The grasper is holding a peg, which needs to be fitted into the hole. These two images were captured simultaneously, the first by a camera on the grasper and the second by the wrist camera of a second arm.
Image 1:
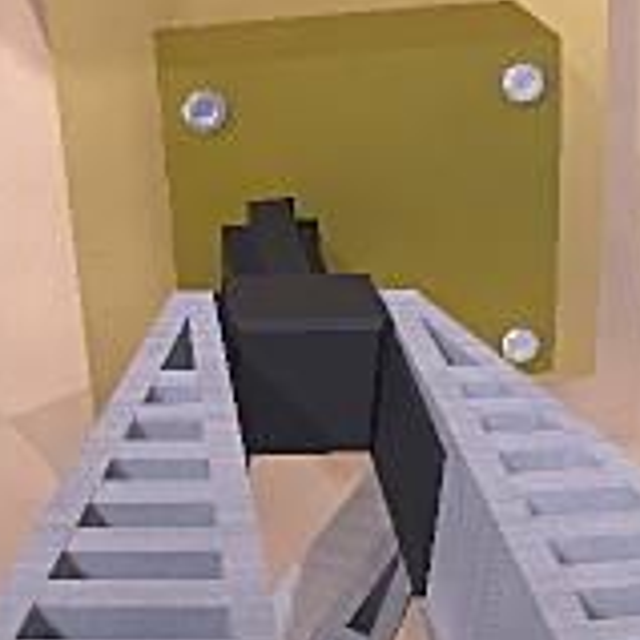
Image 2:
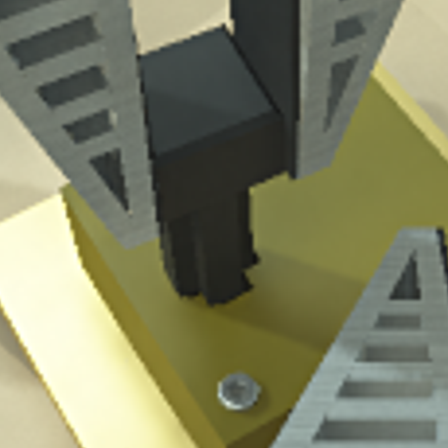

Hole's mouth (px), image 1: (274, 241)
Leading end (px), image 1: (265, 242)
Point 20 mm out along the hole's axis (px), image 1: (293, 306)
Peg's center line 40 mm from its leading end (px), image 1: (305, 389)
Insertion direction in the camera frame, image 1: [0.00, -0.34, 0.94]
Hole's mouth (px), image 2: (216, 266)
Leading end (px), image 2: (209, 269)
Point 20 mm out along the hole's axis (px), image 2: (208, 186)
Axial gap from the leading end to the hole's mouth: 0 mm
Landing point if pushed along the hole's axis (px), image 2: (209, 270)
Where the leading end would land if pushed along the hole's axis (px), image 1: (265, 242)
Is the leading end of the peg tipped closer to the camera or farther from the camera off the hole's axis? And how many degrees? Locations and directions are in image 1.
0.0°
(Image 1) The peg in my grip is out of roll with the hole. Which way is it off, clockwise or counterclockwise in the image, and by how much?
Clockwise, by 5.6°.
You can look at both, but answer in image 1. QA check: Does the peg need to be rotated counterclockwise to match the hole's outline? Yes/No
Yes
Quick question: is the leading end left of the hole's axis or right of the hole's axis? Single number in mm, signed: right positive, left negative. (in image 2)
-1
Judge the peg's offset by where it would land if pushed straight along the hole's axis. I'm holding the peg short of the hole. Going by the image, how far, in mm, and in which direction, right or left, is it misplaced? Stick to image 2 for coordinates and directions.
1 mm, left
